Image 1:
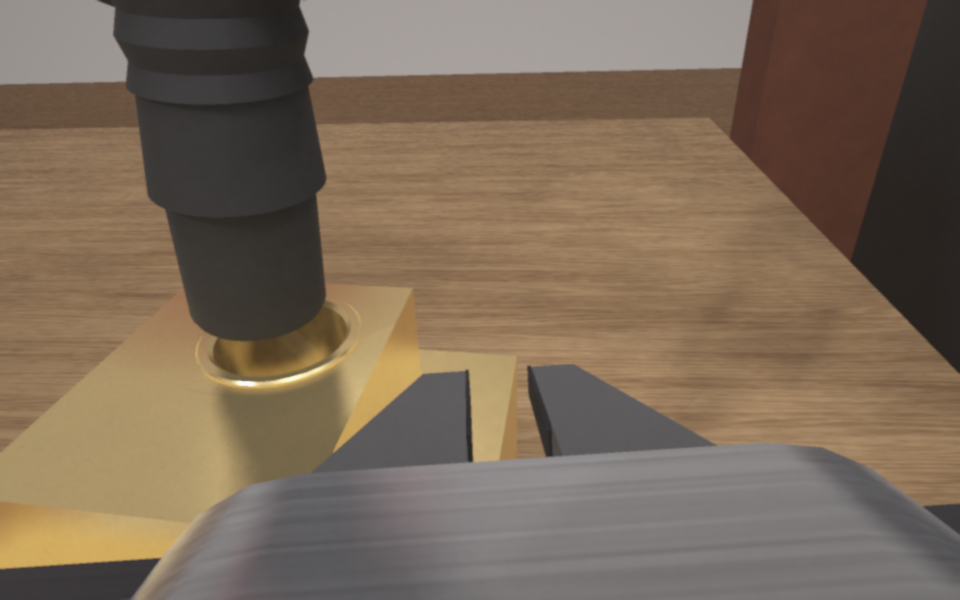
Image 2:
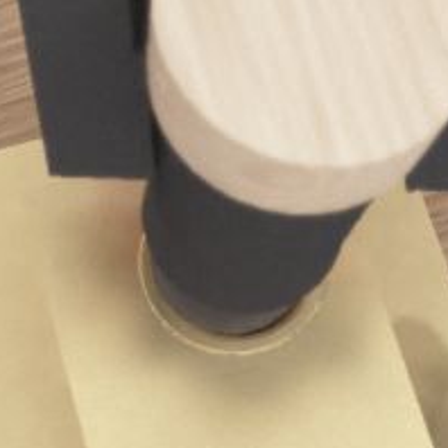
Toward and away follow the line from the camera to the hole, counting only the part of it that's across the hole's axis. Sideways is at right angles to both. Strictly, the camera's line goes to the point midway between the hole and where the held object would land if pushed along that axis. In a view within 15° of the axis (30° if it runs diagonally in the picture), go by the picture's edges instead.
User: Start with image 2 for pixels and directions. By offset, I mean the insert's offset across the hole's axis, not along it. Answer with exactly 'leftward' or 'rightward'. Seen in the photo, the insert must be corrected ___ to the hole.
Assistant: rightward

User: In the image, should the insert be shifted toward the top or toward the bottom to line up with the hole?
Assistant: Toward the top

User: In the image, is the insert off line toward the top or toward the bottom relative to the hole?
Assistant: Toward the bottom

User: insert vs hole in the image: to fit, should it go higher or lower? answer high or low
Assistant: high

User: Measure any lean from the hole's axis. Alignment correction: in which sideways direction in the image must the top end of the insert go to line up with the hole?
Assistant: Left

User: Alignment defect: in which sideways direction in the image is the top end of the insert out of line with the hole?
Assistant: Right
